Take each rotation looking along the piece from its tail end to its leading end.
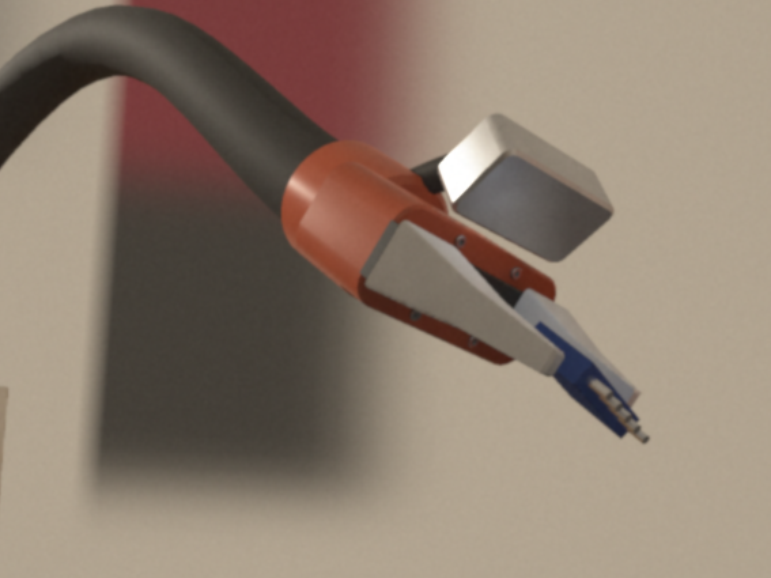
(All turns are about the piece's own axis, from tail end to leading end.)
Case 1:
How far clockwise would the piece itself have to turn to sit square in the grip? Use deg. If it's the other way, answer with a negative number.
14
